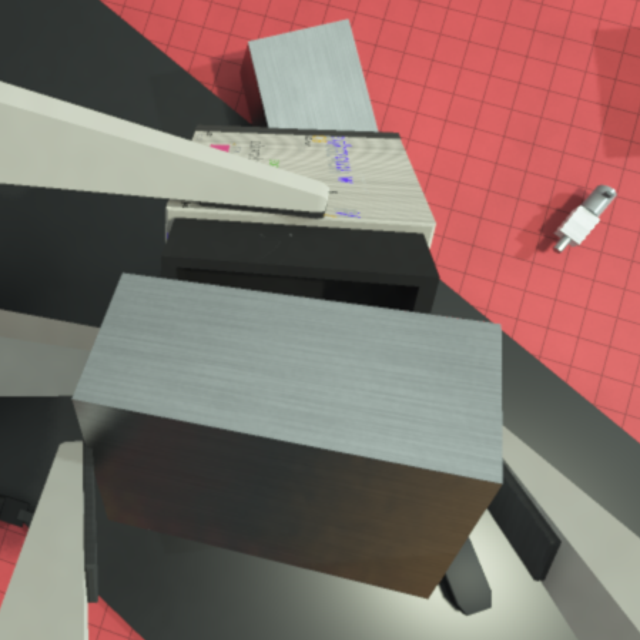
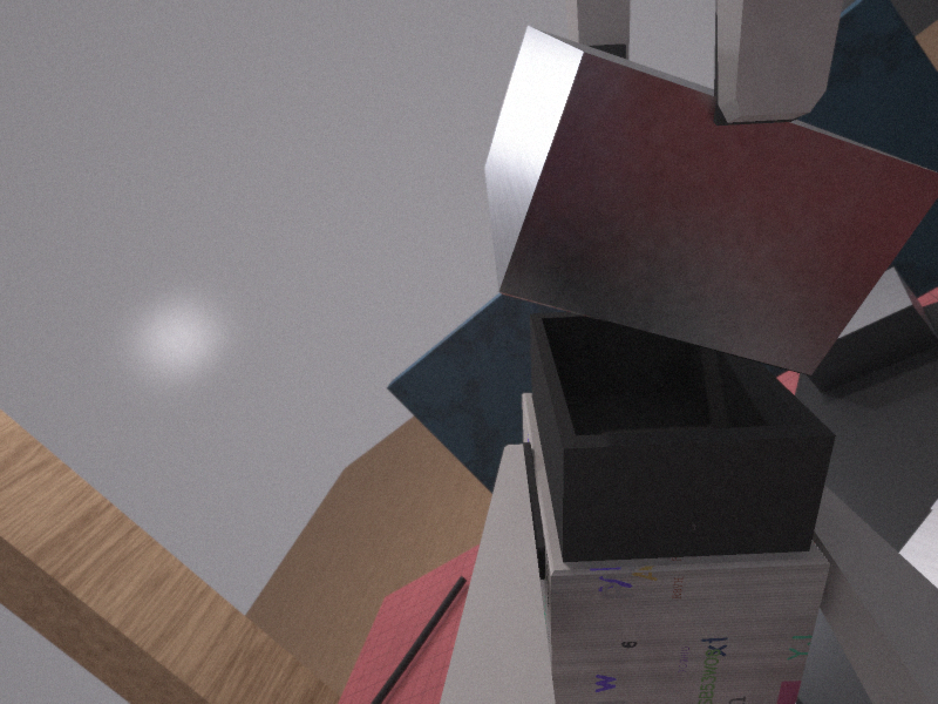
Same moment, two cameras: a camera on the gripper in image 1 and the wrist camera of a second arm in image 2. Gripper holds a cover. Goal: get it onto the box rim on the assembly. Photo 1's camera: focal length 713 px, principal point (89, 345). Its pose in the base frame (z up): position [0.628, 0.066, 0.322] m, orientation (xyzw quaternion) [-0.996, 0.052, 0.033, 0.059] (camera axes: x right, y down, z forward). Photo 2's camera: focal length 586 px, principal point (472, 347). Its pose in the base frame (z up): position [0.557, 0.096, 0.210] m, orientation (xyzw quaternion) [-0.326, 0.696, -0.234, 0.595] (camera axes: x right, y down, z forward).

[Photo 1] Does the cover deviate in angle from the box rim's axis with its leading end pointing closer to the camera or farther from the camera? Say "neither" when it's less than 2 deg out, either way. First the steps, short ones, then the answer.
If it were straight, the cover would be seen about 34° from end-on
It's seen about 54° from end-on
Its rear end leans 54 - 34 = 20° farther from the camera, so its leading end points closer to the camera
Answer: closer
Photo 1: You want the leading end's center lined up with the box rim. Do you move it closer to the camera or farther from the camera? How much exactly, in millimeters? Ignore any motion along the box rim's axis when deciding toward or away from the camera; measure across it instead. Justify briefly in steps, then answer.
Photo 1: leading end at (288, 373), box rim at (283, 346)
Photo 2: leading end at (611, 250), box rim at (647, 360)
Let g be the gap along the axis, d the offset away from photo 1's camera, and s the offset to the right in photo 1
s ≈ 0.9 mm
In photo 1 it looks 5.0 mm out along the axis: 0.53 g + 0.85 d = 5.0
In photo 2 it looks 18.2 mm out along the axis: 0.9 g + 0.17 d + 0.39 s = 18.2
Solving: g = 21.2 mm, d = -7.3 mm
Answer: 7.3 mm farther
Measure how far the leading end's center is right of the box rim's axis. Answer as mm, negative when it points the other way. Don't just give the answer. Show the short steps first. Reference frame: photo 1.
Leading end at (288, 373), box rim at (283, 346)
Gap along the axis ≈ 21.1 mm
Pushed straight on, it lands at (288, 317)
Its miss has a component of 4.6 px right
Scale that way ≈ 4.88 px/mm
Offset = 4.6 / 4.88 = 0.9 mm
Answer: 0.9
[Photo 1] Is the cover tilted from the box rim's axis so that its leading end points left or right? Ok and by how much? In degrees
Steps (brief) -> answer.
Leading end at (288, 373)
20 mm back along its center line: (269, 467)
If it were straight, that would be at (287, 442)
The difference has a component of 18.1 px left
At about 6.23 px/mm, that's 18.1 / 6.23 = 2.9 mm
Its rear end leans asin(2.9 / 20) = 8° that way, so its leading end points right
Answer: 8 deg right
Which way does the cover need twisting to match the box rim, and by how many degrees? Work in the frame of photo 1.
Clockwise, 2°
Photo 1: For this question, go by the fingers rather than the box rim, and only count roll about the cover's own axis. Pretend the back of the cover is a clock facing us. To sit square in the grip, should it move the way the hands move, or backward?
It should move the way the hands move, 6°.
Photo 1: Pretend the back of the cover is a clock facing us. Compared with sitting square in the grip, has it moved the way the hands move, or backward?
It has moved backward, 6°.
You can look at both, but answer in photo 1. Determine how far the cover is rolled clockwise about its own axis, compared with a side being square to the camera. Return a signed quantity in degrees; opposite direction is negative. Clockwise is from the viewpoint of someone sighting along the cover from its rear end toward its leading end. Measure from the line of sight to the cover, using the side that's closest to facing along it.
-3
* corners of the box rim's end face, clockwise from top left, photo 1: (161, 255), (440, 277), (399, 432), (156, 402)
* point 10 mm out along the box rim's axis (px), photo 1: (283, 372)
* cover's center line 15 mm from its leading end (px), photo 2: (649, 164)
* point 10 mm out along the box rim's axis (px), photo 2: (650, 309)
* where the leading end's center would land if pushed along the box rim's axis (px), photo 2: (606, 362)
